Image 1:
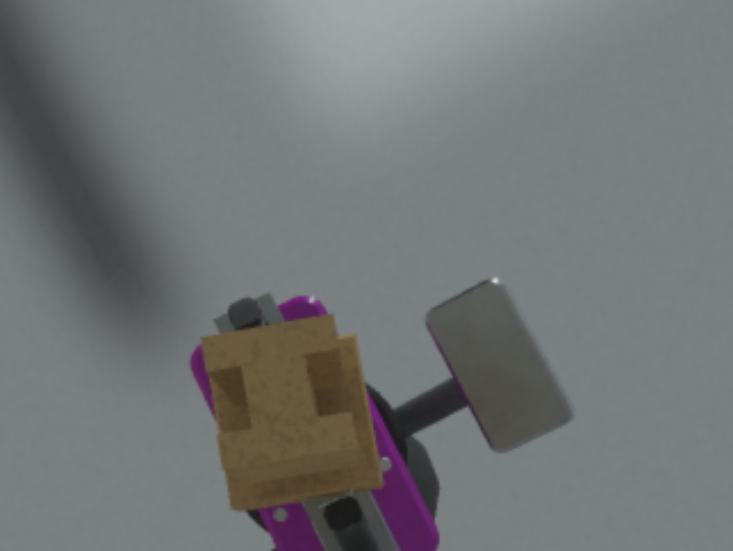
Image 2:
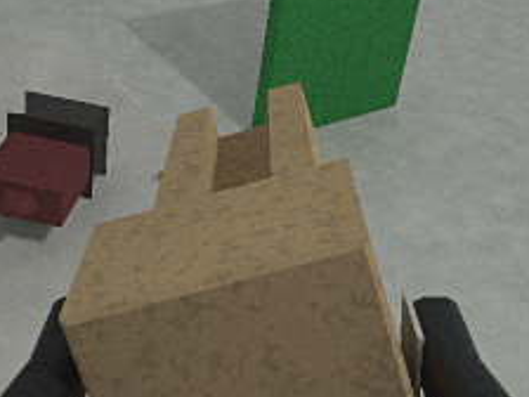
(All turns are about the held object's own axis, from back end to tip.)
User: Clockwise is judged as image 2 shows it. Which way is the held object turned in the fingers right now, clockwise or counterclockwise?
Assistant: Counterclockwise
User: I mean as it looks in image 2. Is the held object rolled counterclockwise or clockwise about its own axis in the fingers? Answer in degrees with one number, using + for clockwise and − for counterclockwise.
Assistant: -16
